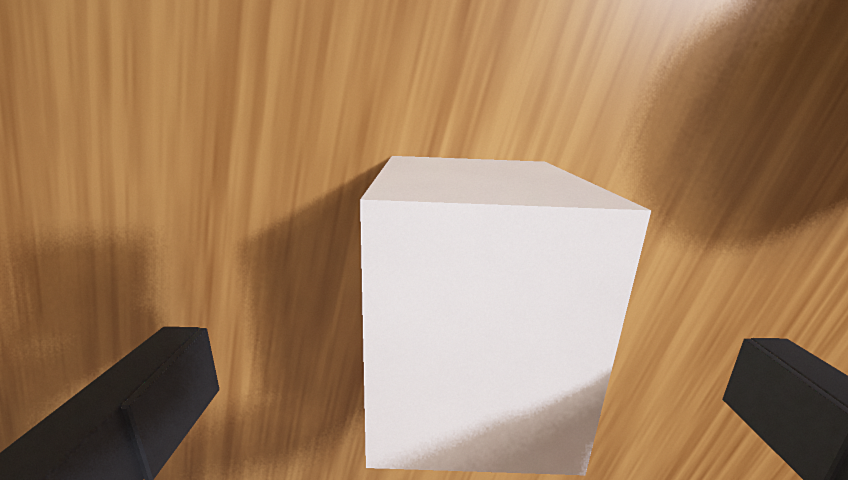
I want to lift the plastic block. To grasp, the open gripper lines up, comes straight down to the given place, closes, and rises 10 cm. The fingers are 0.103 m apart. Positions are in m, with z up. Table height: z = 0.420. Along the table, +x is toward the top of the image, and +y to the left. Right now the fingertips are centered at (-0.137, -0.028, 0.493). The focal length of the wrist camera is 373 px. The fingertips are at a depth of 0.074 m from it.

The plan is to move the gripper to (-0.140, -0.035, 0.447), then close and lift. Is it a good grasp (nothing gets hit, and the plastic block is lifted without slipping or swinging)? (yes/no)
yes

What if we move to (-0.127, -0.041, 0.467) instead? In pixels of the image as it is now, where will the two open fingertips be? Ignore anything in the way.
(314, 262) and (717, 270)

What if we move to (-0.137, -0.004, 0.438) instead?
(233, 255) and (536, 261)

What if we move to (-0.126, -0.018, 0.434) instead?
(274, 222) and (578, 228)
